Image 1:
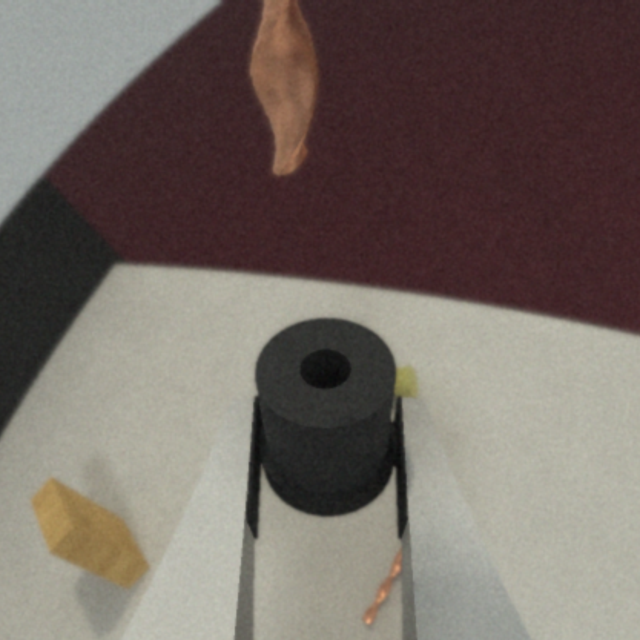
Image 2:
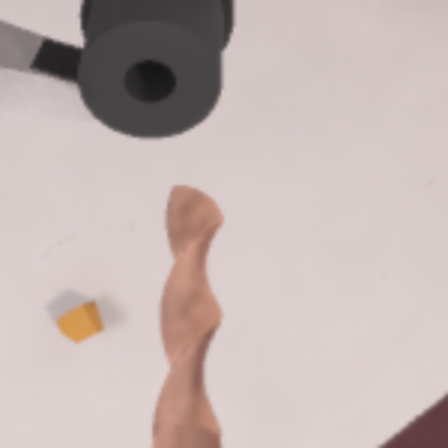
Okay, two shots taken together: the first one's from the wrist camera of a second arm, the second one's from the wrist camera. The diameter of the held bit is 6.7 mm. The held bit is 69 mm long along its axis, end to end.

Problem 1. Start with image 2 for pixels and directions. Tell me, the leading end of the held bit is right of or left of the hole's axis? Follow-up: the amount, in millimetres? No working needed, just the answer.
Right, 7 mm
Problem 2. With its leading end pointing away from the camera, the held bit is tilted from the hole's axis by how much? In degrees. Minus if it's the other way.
0
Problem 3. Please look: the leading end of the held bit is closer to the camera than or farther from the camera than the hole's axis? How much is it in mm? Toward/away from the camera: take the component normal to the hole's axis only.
Closer, 2 mm
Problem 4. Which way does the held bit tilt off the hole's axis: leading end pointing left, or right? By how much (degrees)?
0°
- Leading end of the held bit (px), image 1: (290, 160)
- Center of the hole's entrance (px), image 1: (325, 368)
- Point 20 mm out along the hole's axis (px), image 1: (321, 258)
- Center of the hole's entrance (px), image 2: (149, 81)
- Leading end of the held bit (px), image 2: (195, 200)
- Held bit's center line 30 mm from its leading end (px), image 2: (188, 380)
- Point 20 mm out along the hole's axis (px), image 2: (141, 163)
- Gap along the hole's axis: 29 mm
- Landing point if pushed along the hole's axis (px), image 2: (201, 74)
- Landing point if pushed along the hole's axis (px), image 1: (302, 335)
